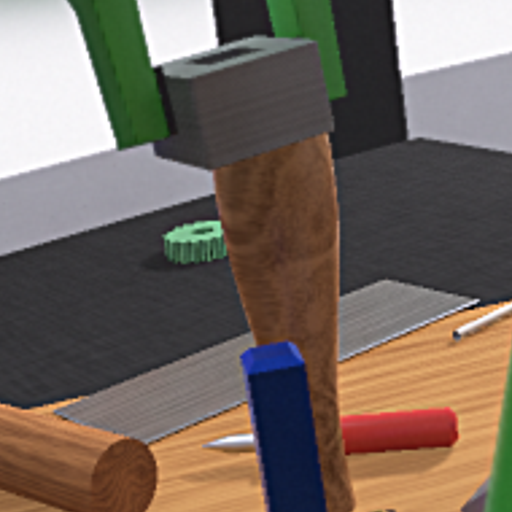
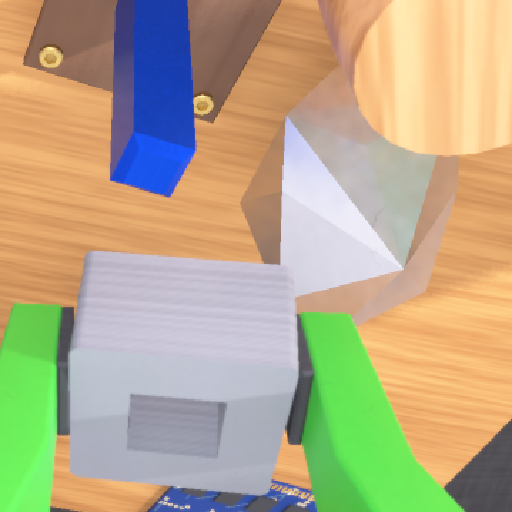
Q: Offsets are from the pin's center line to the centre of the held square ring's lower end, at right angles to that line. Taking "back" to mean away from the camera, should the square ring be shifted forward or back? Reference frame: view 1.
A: forward
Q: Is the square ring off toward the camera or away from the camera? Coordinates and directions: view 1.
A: away from the camera
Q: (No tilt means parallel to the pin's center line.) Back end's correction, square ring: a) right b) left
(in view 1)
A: a
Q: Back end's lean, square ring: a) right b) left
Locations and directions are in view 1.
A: b
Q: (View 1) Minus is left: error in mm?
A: 0.6 mm
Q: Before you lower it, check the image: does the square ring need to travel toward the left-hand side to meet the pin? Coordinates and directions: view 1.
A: Yes
